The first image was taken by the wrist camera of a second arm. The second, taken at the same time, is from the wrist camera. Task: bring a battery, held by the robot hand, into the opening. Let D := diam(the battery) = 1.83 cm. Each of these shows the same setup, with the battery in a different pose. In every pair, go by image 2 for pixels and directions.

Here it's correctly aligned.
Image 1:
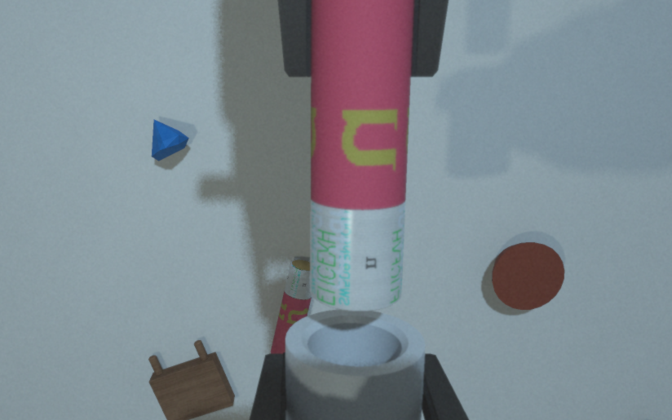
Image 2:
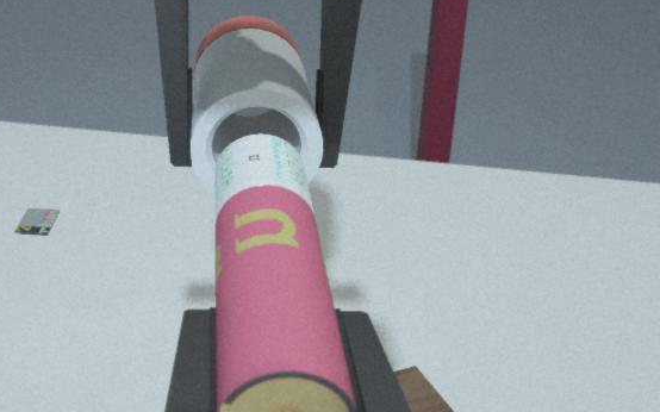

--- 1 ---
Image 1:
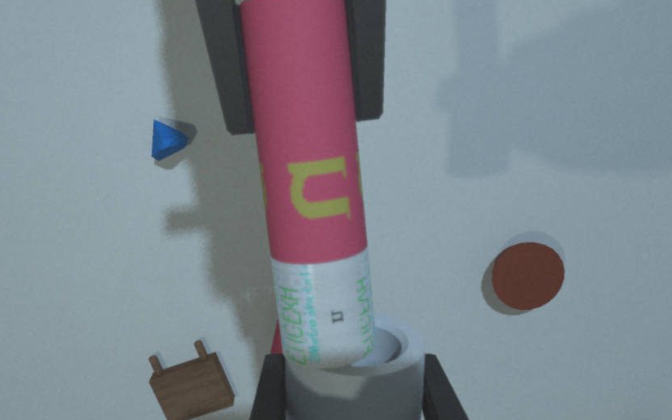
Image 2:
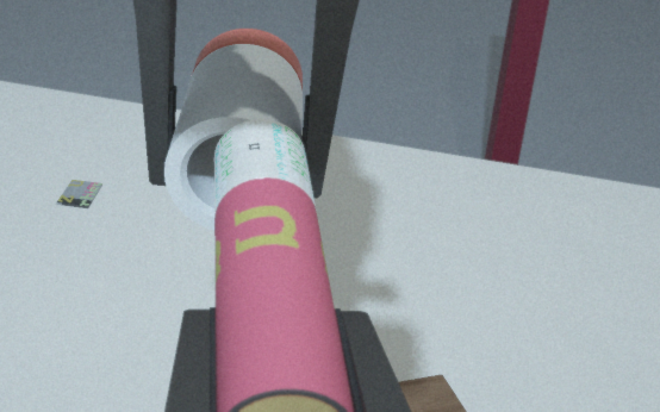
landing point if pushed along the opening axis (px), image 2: [260, 152]

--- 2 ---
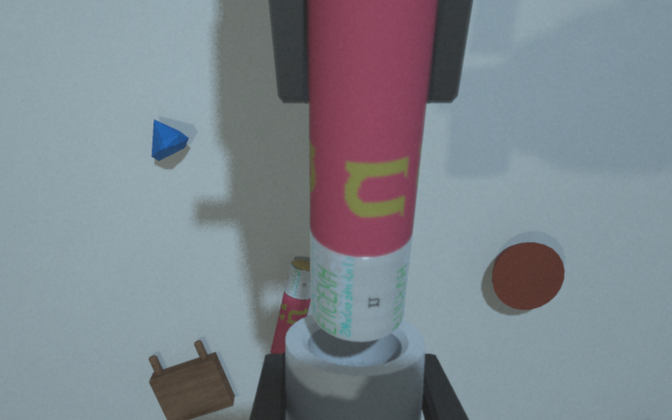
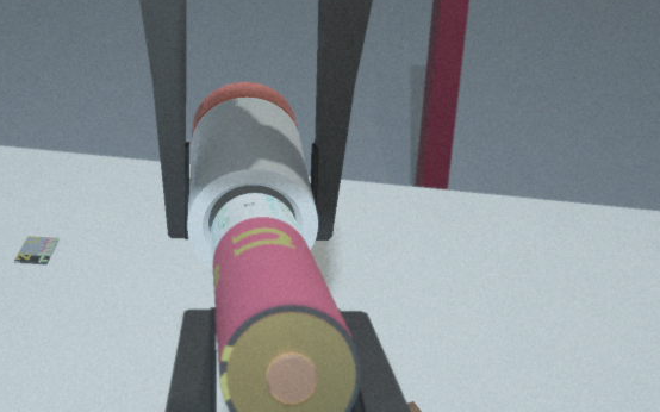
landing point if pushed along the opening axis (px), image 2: [252, 215]
